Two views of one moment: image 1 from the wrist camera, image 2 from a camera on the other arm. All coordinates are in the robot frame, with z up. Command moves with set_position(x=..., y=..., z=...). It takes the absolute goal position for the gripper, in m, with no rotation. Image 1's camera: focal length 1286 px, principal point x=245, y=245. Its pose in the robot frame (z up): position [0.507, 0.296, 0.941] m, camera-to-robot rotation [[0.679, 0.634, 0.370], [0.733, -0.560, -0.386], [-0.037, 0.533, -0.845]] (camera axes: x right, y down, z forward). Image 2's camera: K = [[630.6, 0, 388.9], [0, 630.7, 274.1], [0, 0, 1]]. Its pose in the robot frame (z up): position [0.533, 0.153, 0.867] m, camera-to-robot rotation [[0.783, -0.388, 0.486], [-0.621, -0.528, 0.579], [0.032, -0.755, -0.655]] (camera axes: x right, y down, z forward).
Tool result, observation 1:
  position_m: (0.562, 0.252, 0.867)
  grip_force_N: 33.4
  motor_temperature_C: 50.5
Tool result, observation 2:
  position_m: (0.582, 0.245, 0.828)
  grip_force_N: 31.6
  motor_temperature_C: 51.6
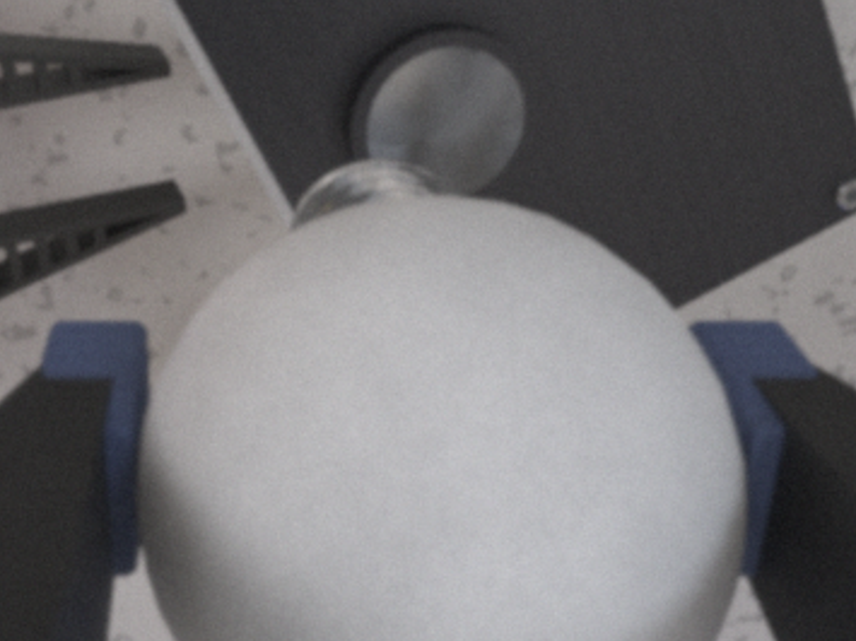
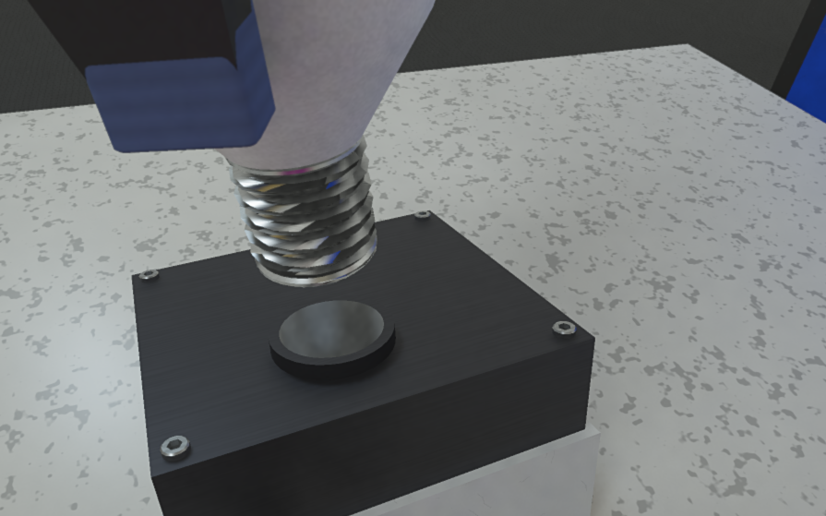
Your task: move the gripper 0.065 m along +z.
set_position(x=0.582, y=0.245, z=0.893)
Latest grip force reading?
31.6 N
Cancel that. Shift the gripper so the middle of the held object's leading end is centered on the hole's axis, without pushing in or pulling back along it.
set_position(x=0.593, y=0.262, z=0.823)
